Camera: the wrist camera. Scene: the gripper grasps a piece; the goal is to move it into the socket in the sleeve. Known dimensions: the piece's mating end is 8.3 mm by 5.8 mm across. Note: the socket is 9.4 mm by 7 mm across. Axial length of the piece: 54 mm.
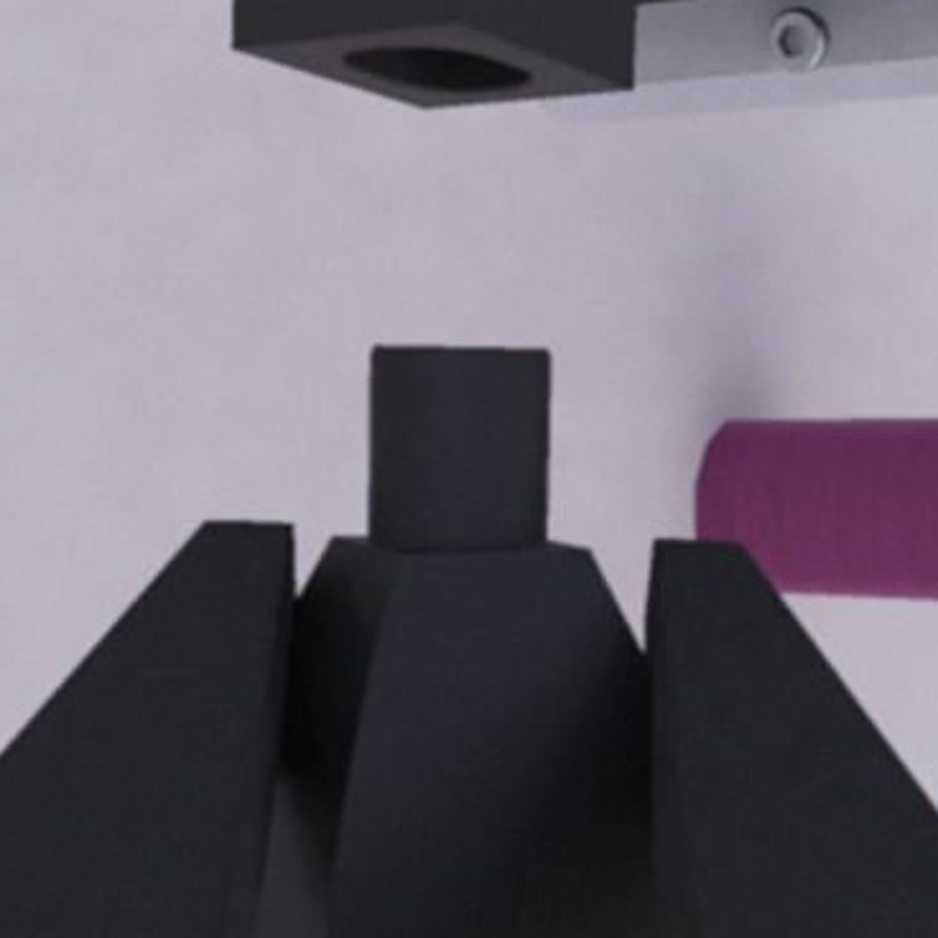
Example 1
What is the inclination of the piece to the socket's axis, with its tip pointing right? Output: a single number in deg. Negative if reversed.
-1.0
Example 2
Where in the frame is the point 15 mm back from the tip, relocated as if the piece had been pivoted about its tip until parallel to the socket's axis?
(450, 685)
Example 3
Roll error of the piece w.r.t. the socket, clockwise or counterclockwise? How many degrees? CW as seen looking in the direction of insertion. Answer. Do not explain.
31.2° counterclockwise
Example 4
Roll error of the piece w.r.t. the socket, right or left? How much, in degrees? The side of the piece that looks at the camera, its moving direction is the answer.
31.2° left
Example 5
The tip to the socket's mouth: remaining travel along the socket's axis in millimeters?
12.2 mm
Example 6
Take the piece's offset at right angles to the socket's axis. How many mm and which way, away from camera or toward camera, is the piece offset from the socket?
1.1 mm toward the camera.
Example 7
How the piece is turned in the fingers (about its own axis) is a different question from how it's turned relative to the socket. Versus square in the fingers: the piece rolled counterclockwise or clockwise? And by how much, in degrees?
24.7° clockwise
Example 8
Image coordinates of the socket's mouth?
(438, 70)
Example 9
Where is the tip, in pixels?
(461, 346)
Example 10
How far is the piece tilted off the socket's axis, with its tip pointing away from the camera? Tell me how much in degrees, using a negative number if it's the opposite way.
-4.1
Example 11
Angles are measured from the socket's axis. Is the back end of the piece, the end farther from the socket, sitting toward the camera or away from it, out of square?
Away from it
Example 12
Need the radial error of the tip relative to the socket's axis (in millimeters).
1.8
